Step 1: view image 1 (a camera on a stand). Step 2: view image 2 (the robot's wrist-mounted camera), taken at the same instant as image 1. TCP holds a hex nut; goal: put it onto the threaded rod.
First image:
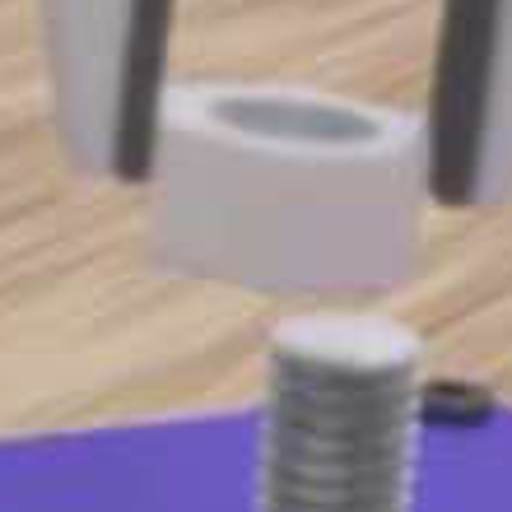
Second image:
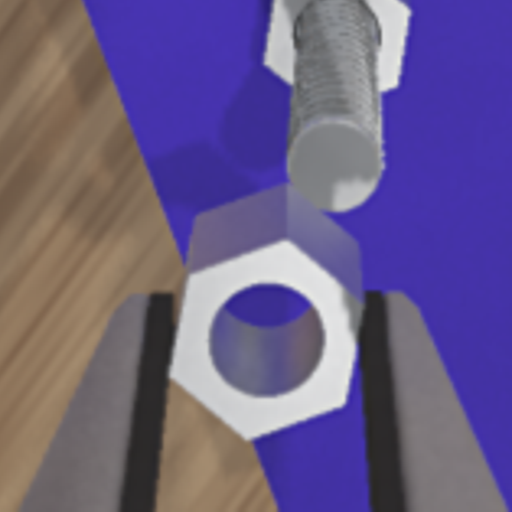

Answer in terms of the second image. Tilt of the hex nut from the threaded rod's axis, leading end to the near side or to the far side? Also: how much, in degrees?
far side, 0.2°
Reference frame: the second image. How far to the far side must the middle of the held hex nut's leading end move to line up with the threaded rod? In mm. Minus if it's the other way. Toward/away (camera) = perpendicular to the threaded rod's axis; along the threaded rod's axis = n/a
-5.1
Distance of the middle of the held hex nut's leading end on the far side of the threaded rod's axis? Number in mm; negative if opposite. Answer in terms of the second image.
5.1
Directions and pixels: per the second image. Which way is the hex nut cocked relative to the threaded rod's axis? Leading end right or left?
left
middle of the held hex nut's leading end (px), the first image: (275, 256)
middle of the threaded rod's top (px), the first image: (346, 335)
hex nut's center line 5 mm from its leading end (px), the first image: (289, 156)
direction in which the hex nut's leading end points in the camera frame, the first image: [-0.12, 0.95, 0.30]
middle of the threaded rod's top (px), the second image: (334, 166)
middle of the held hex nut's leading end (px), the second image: (268, 273)
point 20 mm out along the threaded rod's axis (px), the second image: (329, 358)
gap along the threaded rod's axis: 5.4 mm
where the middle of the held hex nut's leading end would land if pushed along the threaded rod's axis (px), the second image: (272, 225)
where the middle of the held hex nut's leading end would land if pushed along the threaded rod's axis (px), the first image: (267, 363)
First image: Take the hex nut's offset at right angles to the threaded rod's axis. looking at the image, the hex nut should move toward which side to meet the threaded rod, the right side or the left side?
the right side
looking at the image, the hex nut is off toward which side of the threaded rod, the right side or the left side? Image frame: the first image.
the left side
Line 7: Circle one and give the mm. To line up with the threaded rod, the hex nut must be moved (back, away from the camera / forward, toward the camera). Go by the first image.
Back, away from the camera, 5.9 mm
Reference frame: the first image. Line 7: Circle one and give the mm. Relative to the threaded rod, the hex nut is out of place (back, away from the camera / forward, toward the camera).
Forward, toward the camera, 5.9 mm
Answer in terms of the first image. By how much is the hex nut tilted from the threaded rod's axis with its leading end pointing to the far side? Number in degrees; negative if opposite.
-0.7
